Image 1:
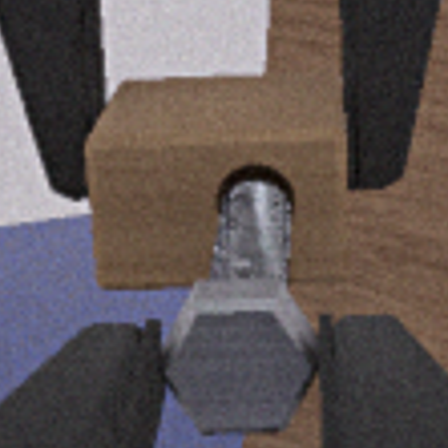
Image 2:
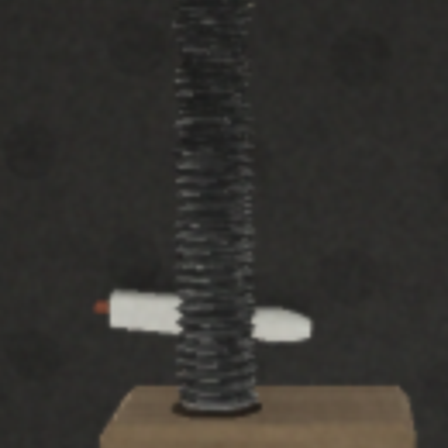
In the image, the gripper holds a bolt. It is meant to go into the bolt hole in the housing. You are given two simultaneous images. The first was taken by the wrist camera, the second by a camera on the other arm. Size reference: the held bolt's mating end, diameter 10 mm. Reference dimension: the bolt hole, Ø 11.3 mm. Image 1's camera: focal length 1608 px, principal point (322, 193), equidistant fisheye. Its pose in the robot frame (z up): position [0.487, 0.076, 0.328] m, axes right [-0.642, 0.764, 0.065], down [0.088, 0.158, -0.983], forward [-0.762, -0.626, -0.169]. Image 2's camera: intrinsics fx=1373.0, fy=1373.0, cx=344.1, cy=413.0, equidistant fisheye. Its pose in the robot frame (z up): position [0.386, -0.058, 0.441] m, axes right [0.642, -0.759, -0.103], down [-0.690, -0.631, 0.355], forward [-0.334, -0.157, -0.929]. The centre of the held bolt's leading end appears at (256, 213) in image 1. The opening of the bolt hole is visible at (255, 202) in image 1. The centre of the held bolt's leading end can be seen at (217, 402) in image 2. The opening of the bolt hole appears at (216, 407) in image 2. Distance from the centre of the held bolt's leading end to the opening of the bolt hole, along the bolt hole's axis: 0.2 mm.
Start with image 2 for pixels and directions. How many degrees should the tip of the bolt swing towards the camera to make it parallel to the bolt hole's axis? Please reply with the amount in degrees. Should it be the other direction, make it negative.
0

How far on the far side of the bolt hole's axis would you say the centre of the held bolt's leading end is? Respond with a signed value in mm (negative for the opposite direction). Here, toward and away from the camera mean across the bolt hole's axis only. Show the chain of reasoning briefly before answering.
Image 2: tip at (217, 402), bolt hole at (216, 407)
Image 1: tip at (256, 213), bolt hole at (255, 202)
Let g be the gap along the axis, d the offset away from image 2's camera, and s the offset to the right in image 2
s ≈ 0.2 mm
In image 2 it looks 0.6 mm out along the axis: 0.97 g + 0.25 d = 0.6
In image 1 it looks 1.6 mm out along the axis: 0.28 g + 0.93 d + 0.24 s = 1.6
Solving: g = 0.2 mm, d = 1.6 mm
So: 1.6
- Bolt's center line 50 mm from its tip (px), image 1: (241, 342)
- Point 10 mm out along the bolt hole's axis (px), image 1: (253, 222)
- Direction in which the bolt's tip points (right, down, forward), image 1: [-0.01, -0.27, 0.96]
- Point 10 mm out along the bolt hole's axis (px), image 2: (214, 326)
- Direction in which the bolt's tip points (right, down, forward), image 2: [0.00, 0.97, 0.25]
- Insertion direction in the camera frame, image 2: [0.00, 0.97, 0.25]
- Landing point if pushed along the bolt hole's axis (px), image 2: (217, 404)
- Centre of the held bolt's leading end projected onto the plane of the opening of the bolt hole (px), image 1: (256, 213)
